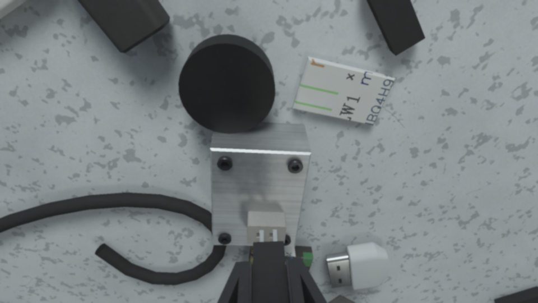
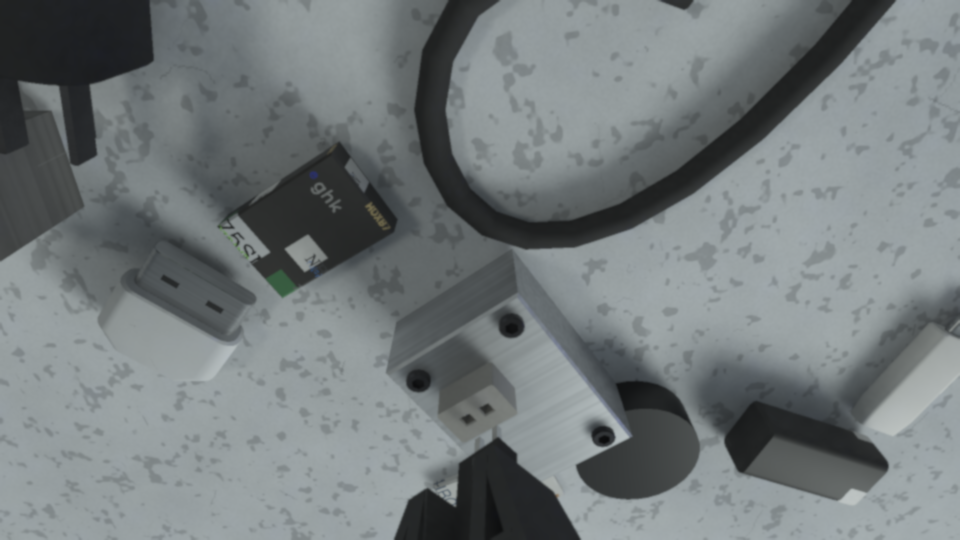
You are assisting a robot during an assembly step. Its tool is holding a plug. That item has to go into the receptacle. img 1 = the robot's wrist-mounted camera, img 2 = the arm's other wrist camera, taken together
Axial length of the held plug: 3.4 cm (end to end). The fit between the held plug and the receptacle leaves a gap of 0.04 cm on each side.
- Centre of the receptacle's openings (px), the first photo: (266, 235)
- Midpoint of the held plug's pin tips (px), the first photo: (268, 231)
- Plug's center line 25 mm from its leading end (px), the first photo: (270, 291)
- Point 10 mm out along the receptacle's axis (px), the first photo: (267, 255)
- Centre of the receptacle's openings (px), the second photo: (477, 414)
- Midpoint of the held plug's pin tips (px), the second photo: (488, 434)
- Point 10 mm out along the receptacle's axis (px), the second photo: (477, 447)
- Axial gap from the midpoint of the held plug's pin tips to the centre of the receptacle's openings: 1.9 mm
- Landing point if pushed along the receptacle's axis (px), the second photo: (488, 428)
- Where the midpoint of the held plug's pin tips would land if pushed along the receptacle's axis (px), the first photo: (268, 227)

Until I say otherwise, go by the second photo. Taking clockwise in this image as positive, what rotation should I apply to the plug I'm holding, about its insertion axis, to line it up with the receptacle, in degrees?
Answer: +6°

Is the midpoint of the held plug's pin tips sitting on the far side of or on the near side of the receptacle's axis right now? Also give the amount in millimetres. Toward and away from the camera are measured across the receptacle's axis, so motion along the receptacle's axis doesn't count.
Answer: Far side, 4.0 mm

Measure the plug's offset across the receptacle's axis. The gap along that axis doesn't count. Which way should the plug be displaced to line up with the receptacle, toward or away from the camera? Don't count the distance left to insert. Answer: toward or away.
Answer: toward

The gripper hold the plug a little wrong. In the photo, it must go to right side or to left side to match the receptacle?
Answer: Left side

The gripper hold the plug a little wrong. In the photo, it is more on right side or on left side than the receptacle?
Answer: Right side
